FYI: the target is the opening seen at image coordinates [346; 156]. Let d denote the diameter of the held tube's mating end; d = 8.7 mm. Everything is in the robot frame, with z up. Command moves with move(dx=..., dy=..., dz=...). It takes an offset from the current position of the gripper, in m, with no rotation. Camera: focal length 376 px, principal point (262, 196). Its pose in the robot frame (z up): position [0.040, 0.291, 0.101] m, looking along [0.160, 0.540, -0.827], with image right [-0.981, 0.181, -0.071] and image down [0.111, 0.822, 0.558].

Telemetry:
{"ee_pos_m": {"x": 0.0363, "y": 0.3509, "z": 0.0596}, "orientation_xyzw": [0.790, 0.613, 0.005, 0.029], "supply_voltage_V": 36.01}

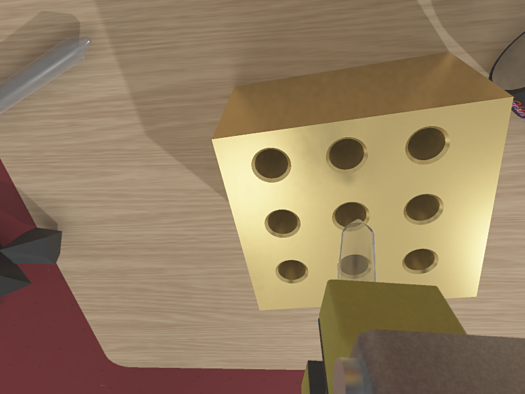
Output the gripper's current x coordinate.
0.0363
